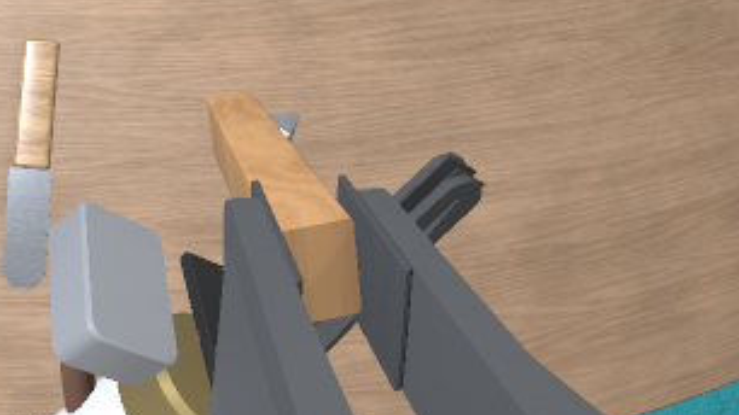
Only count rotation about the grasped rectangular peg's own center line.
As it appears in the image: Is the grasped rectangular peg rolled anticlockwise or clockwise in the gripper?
Anticlockwise

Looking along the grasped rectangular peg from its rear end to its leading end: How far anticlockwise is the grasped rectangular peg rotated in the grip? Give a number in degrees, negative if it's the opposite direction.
7

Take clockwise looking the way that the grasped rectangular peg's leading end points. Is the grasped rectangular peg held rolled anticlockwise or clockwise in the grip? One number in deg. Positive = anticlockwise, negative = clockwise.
7
